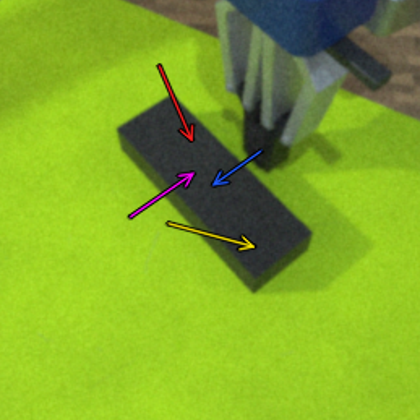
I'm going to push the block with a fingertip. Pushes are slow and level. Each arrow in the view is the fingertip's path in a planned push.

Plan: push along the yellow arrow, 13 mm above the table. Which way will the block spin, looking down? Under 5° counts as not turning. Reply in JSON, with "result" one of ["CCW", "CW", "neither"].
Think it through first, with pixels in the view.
The push goes from (168, 223) to (253, 246).
In the view, it goes mostly right.
The center of mass is at (210, 188).
The push's line passes below the center of mass.
Pushing right, below the center of mass, turns it counterclockwise.
Answer: {"result": "CCW"}
